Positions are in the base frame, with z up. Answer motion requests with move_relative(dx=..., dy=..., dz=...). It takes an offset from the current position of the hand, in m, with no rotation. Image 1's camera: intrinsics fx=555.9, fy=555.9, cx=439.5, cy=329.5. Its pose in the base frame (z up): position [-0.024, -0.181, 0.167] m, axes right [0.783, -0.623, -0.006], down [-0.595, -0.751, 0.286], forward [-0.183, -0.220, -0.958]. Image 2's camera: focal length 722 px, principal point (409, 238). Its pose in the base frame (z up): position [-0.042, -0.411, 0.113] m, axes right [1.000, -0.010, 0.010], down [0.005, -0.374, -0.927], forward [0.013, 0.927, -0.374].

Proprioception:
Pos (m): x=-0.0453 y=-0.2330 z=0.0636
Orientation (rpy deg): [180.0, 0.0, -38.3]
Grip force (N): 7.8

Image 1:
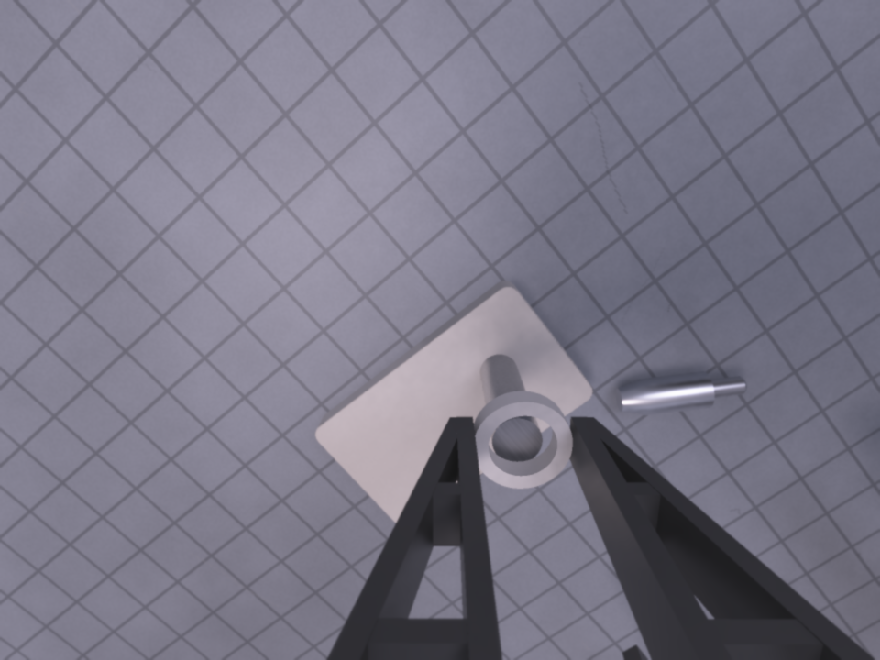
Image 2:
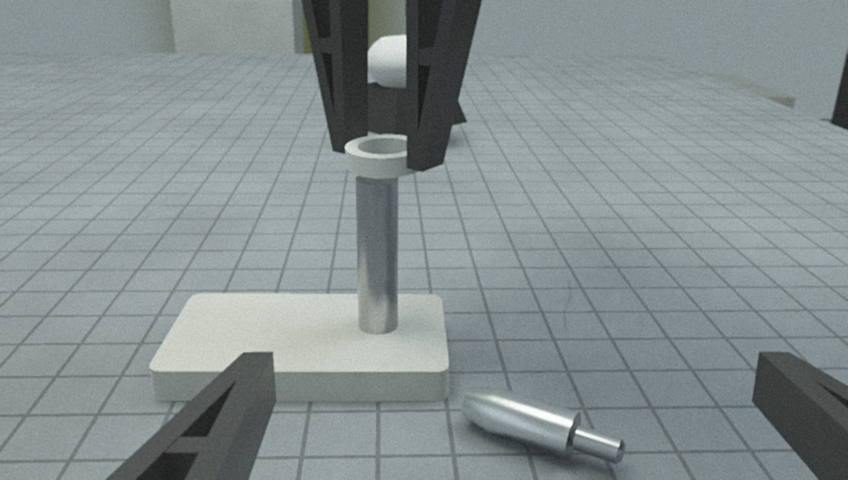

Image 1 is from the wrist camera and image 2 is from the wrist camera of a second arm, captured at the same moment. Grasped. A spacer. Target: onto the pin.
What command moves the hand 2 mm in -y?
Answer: move_relative(dx=0.0000, dy=-0.0020, dz=0.0000)

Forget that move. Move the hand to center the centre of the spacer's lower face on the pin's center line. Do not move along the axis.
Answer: move_relative(dx=-0.0021, dy=-0.0026, dz=0.0000)
